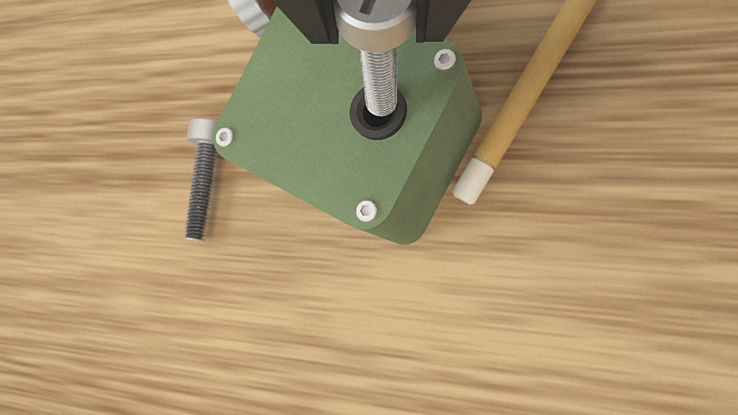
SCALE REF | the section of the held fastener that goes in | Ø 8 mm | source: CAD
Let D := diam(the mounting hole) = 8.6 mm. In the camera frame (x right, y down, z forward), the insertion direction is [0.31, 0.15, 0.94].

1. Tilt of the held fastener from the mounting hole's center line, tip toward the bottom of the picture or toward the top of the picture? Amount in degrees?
down, 5°

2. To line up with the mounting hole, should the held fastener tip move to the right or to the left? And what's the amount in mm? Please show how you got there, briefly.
Tip at [381, 102], mounting hole at [376, 109]
Gap along the axis ≈ 4.6 mm
Pushed straight in, it lands at [386, 108]
Its miss has a component of 9.9 px to the right
Scale that way ≈ 3.7 px/mm
Offset = 9.9 / 3.7 = 2.7 mm
Answer: left, 2.7 mm

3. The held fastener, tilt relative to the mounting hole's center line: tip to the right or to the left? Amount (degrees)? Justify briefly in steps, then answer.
Tip at [381, 102]
30 mm back along its center line: [377, 35]
If it were straight, that would be at [338, 51]
The difference has a component of 37.4 px to the right
At about 4.8 px/mm, that's 37.4 / 4.8 = 7.8 mm
Its upper end leans asin(7.8 / 30) = 15° that way, so its tip points to the left
Answer: left, 15°
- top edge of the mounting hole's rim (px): [376, 94]
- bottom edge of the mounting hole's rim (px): [376, 125]
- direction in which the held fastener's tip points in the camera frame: [0.05, 0.25, 0.97]
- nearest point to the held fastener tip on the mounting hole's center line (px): [371, 103]
